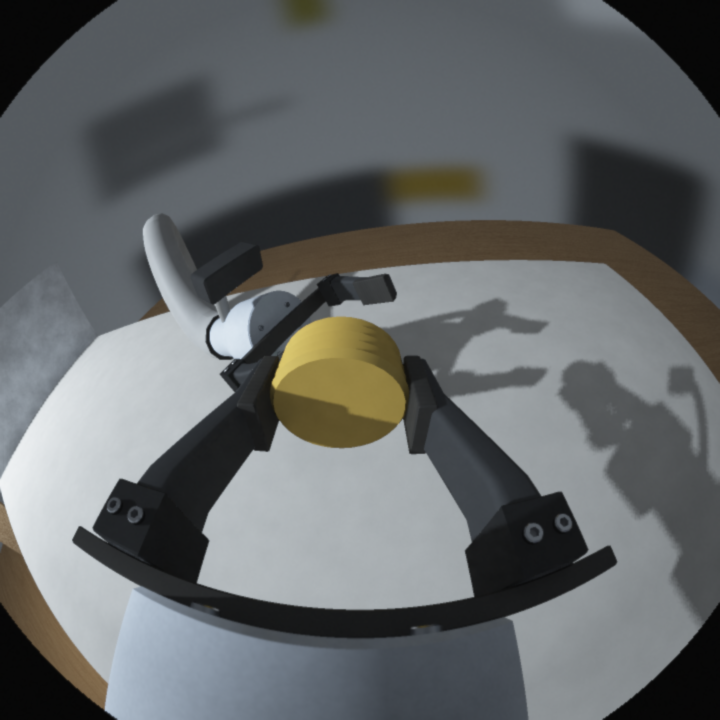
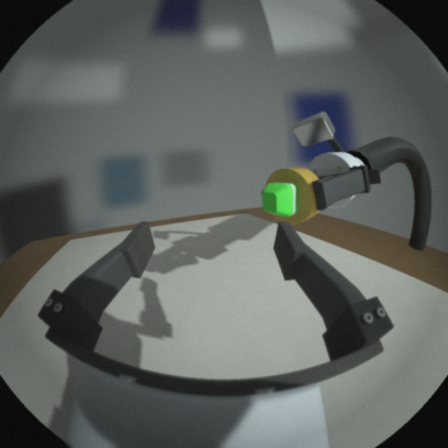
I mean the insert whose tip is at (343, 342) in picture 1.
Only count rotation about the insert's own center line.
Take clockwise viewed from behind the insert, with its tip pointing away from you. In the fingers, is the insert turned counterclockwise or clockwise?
counterclockwise

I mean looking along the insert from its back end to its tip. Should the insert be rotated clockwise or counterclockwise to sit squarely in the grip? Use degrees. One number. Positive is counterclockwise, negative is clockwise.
-11

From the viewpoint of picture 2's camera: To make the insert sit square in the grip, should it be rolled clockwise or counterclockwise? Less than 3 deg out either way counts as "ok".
counterclockwise

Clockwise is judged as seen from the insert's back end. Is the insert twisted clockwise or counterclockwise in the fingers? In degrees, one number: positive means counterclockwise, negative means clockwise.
11
